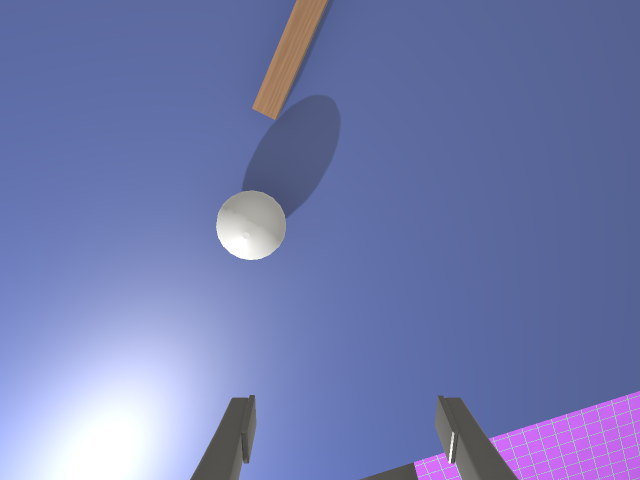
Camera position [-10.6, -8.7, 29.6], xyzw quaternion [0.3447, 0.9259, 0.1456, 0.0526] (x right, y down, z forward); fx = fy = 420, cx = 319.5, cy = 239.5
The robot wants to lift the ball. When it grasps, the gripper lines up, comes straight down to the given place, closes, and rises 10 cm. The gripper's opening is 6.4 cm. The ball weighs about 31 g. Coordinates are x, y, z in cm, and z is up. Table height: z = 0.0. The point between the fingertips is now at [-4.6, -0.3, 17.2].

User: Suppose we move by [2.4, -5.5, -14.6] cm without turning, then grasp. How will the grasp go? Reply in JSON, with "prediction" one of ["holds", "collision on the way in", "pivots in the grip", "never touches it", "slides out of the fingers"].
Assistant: {"prediction": "holds"}

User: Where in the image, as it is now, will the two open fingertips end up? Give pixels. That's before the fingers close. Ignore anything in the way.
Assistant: [204, 226] and [300, 226]

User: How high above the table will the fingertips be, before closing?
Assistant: 2.6 cm

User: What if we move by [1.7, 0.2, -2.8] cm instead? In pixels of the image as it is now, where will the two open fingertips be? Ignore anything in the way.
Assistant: [238, 388] and [387, 388]

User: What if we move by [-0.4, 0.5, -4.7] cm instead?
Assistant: [284, 341] and [422, 341]
